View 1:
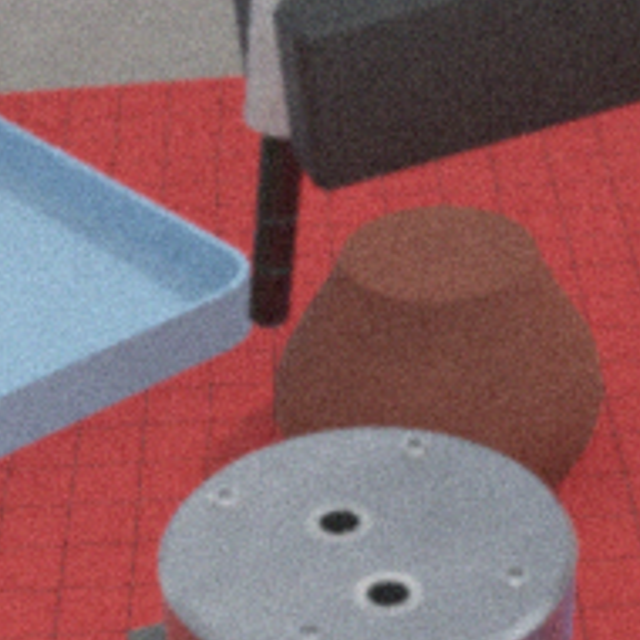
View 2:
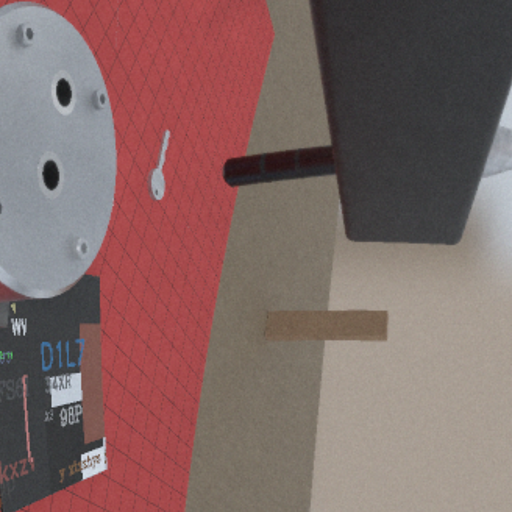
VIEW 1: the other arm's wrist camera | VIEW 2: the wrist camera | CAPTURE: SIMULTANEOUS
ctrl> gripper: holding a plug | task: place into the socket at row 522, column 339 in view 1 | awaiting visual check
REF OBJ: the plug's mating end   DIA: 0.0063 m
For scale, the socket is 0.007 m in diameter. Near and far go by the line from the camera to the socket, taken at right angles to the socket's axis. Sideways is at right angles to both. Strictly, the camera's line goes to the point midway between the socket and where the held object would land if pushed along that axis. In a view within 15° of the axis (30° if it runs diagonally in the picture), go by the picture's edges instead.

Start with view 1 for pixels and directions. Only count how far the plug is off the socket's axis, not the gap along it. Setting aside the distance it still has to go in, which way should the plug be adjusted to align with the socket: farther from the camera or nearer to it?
Farther

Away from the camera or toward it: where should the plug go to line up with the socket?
Away from it

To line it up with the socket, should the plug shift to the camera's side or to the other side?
the other side

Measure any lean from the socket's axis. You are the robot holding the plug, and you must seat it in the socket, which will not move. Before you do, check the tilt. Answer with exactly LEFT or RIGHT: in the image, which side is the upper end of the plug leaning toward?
RIGHT

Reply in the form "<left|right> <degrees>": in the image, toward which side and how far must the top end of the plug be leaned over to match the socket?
left 7.8

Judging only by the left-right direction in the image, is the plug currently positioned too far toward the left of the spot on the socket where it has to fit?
Yes

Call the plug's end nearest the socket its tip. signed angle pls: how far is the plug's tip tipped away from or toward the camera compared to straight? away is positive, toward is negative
-2.0°

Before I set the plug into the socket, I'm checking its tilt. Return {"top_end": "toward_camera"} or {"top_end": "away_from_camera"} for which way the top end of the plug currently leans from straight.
{"top_end": "away_from_camera"}

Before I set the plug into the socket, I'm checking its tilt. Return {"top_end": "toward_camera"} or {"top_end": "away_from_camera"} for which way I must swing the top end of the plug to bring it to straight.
{"top_end": "toward_camera"}
